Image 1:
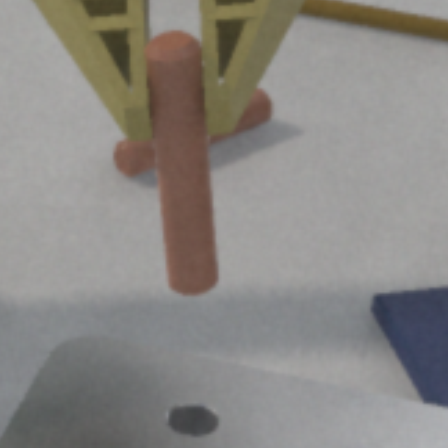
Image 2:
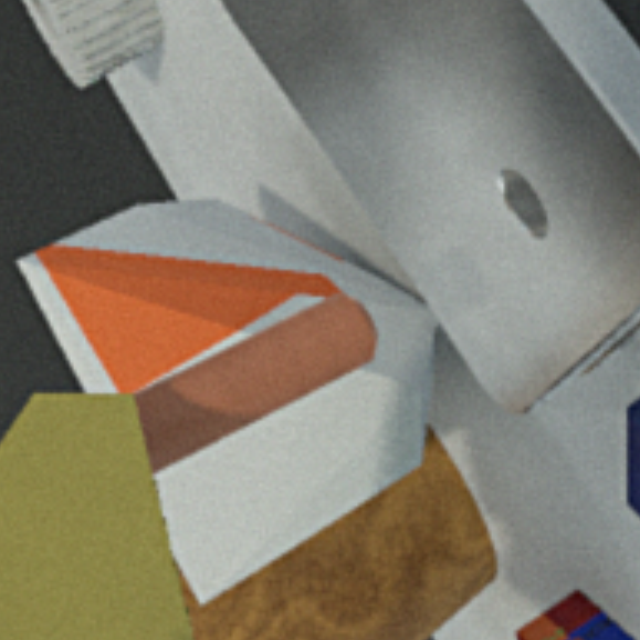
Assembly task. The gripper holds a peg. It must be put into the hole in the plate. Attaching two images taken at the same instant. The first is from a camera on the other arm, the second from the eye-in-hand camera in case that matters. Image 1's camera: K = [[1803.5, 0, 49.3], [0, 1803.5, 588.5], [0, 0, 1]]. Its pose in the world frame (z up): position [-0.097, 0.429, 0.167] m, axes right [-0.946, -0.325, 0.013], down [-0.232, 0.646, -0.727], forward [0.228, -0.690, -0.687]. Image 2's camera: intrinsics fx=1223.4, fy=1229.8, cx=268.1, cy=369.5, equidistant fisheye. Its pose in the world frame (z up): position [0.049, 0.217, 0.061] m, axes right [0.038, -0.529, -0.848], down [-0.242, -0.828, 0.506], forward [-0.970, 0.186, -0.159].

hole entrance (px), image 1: [193, 419]
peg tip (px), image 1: [193, 286]
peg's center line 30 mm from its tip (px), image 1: [175, 74]
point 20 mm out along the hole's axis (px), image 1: [203, 296]
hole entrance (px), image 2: [523, 203]
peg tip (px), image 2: [363, 322]
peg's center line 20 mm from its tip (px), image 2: [160, 425]
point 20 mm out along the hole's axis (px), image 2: [344, 310]
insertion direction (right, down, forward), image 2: [0.85, -0.51, 0.16]
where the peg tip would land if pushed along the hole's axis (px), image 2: [541, 215]
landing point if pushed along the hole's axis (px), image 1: [184, 407]
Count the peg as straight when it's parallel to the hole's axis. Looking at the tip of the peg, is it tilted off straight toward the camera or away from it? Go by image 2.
Away
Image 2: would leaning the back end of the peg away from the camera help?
yes
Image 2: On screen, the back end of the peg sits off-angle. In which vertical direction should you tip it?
Down
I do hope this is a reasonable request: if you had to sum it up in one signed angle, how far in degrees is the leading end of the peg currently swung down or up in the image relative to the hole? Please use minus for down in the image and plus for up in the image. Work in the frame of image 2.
-4°
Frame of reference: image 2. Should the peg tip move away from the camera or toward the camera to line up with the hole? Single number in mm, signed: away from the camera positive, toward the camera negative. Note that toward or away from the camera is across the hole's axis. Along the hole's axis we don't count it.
2.3
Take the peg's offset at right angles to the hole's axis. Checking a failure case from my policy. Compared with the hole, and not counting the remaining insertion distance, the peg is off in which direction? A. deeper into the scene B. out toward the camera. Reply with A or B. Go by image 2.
B
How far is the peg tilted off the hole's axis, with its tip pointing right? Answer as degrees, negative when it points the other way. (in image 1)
8
